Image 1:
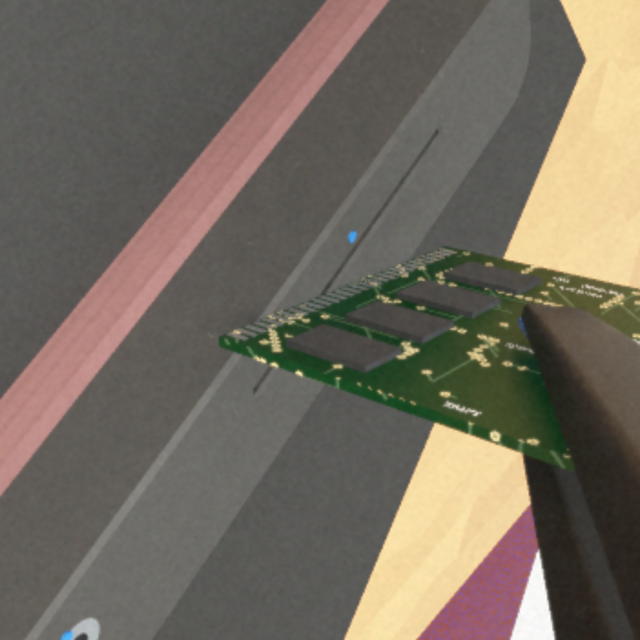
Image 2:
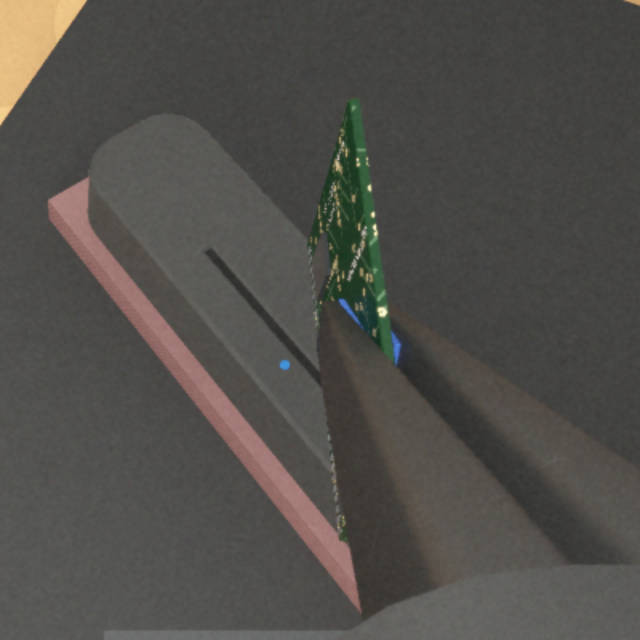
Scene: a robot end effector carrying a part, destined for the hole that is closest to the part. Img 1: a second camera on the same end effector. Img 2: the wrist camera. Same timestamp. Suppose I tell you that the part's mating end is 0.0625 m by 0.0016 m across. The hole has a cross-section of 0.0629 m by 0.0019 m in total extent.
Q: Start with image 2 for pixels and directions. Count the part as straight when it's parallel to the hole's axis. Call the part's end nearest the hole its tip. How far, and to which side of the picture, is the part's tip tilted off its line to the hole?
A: 8° to the right

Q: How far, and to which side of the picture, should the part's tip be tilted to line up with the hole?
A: 8° to the left

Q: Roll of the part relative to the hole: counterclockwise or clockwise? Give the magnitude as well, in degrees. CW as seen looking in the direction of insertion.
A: 34° clockwise

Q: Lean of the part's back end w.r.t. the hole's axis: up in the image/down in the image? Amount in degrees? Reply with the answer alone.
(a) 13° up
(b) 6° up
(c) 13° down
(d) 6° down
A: d

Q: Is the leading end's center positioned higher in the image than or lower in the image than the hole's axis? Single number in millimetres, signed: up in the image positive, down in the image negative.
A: -8.2

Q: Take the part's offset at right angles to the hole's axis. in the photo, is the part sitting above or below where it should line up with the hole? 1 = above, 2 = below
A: 2
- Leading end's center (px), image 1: (345, 289)
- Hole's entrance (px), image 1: (354, 252)
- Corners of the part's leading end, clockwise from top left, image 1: (222, 334), (441, 247), (440, 255), (222, 344)
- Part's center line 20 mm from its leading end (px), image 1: (449, 318)
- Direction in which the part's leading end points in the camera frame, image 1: [-0.73, -0.26, 0.63]
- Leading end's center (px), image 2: (326, 384)
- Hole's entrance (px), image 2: (300, 354)
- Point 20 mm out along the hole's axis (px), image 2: (326, 312)
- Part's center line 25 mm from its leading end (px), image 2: (345, 346)
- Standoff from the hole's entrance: 3.5 mm
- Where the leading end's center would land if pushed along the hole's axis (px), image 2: (321, 391)
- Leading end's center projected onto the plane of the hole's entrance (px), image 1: (327, 283)

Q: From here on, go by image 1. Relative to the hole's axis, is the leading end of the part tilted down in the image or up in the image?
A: Down

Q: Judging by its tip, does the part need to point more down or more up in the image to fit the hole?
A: up

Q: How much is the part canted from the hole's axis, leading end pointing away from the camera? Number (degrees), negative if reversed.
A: 9

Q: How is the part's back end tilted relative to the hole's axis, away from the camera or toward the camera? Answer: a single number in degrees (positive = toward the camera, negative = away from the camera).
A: 9

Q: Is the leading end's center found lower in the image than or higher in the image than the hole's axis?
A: Lower
